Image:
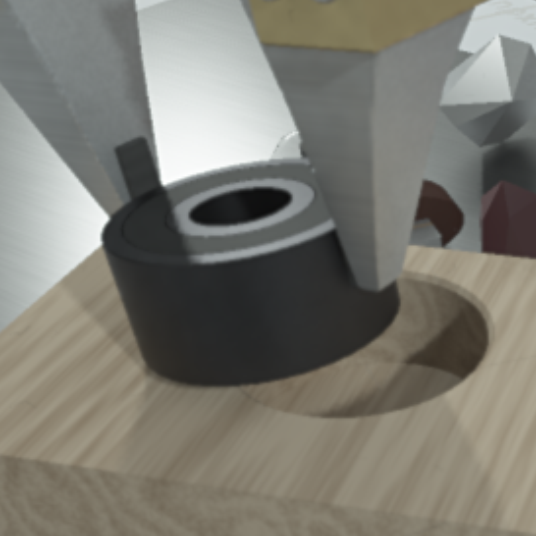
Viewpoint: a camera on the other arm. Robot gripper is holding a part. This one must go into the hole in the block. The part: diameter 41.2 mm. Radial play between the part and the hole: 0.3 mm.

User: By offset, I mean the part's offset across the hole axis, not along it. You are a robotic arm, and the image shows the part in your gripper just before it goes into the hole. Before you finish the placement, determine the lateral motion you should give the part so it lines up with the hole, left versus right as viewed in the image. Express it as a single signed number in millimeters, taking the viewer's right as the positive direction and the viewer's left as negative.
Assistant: +13.1 mm
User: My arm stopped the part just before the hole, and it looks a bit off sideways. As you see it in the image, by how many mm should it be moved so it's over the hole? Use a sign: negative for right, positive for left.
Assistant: -13.1 mm
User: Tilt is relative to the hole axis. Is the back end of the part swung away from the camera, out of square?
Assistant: Yes
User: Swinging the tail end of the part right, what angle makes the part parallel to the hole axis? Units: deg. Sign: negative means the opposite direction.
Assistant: 4
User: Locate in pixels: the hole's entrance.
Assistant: (360, 336)
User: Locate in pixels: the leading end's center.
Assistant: (273, 320)
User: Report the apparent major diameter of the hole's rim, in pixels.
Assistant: 261
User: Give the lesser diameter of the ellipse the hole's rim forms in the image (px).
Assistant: 139
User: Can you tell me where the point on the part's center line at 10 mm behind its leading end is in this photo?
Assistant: (257, 264)
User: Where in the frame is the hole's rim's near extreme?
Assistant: (377, 410)
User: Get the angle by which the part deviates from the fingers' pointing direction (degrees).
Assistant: 0
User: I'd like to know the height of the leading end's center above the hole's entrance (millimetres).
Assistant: 3.1
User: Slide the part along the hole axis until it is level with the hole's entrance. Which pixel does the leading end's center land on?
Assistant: (276, 336)
